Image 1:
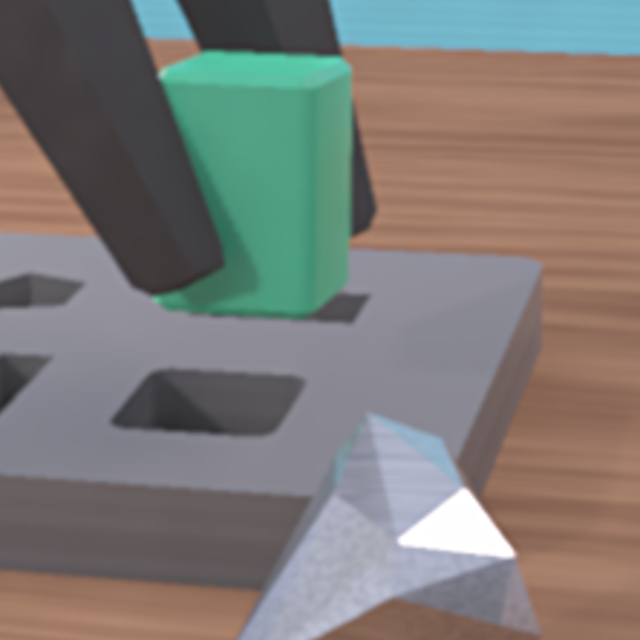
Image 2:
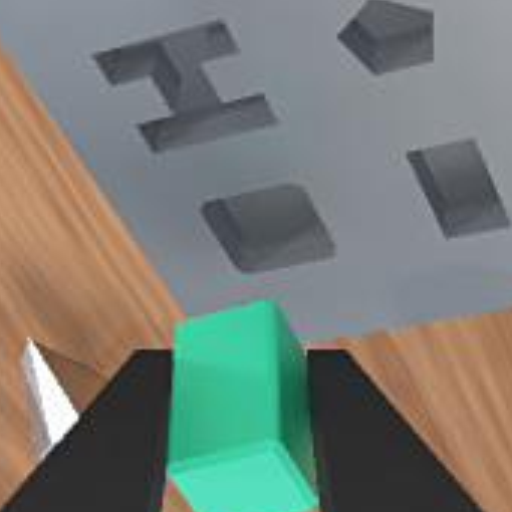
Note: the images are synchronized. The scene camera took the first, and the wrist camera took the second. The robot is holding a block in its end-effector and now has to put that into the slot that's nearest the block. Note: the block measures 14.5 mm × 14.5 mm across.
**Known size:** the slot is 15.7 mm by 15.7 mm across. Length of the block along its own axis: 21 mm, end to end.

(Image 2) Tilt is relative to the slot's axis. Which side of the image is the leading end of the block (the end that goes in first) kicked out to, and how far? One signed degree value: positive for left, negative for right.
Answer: 6°

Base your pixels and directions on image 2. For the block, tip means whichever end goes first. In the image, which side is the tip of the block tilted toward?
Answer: Left

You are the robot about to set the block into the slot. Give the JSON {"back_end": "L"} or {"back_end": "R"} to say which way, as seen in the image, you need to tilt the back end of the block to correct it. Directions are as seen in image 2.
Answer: {"back_end": "L"}

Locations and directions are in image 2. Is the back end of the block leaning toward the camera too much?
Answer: Yes

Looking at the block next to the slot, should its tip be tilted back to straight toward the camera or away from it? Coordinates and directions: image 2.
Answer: Its tip should be tilted back toward the camera.

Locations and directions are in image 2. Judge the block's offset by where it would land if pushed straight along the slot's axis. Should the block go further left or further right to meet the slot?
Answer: right

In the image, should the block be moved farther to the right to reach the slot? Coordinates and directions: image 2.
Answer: Yes

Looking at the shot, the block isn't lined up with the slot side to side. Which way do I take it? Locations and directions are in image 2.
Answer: Right

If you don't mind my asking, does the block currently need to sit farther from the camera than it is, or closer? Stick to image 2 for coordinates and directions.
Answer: closer

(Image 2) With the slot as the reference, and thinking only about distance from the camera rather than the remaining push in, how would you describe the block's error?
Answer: Further from the camera than the target

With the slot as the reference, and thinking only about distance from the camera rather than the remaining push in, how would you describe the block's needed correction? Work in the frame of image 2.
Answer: Closer to the camera

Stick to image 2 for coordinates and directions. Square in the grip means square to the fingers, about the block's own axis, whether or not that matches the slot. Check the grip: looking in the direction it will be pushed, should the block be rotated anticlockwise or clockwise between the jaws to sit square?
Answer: It should be rotated clockwise between the jaws.
